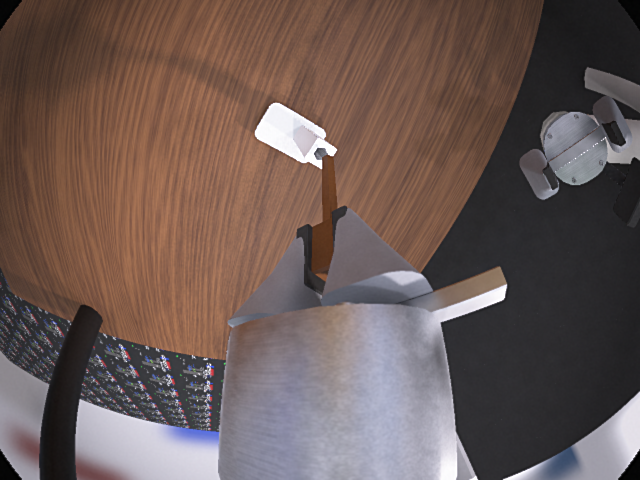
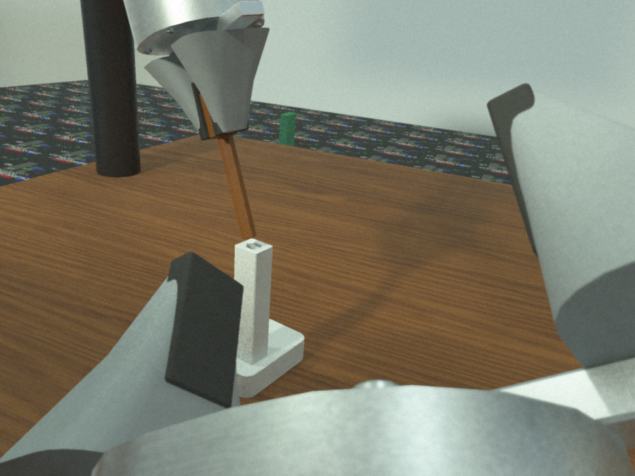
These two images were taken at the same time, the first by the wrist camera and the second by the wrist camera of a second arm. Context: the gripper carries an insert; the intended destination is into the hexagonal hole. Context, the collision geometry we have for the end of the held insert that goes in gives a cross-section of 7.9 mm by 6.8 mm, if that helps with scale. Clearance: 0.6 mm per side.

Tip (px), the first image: [327, 159]
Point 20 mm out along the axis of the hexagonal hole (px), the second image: [255, 210]
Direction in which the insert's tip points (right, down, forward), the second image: [0.21, 0.96, 0.17]
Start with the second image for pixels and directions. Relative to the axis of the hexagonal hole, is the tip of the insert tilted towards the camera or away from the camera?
Towards
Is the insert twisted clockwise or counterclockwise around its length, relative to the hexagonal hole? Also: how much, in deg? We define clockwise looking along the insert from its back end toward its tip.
Clockwise, 19°
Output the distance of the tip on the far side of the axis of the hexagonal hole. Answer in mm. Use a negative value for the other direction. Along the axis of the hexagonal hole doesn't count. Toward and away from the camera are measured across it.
-3
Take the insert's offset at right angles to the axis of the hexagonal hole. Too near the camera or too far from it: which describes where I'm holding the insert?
Too near the camera.
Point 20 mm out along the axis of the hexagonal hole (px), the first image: [329, 162]
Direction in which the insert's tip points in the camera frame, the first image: [0.00, -0.78, 0.62]
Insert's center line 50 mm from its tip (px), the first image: [330, 221]
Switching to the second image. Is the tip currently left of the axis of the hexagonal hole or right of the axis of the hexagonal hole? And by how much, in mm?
Left, 3 mm
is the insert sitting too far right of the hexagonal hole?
no
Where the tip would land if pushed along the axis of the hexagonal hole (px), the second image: [249, 247]
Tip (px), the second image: [249, 237]
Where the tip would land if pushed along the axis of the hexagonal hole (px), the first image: [325, 157]
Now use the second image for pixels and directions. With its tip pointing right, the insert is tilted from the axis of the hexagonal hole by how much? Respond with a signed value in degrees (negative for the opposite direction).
15
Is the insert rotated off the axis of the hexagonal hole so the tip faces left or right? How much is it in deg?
Right, 15°
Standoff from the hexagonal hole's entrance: 6 mm
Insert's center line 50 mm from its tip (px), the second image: [226, 142]
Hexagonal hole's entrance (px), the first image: [320, 154]
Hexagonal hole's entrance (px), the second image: [253, 245]
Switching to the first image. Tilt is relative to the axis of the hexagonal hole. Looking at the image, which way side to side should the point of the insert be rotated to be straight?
Left
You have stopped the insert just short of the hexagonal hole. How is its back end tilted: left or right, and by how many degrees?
Left, 12°
